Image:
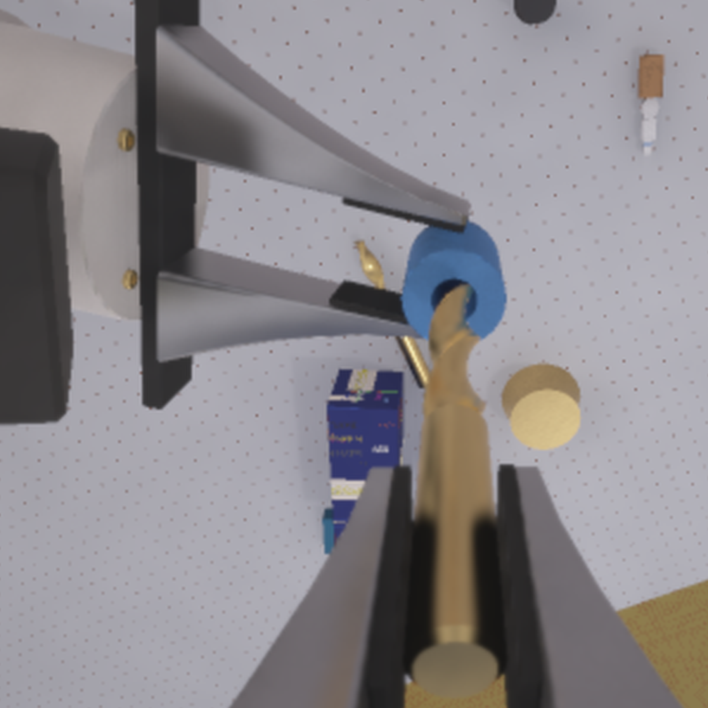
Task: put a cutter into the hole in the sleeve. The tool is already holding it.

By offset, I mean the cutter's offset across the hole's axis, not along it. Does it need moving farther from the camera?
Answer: Yes.
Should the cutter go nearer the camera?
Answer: No
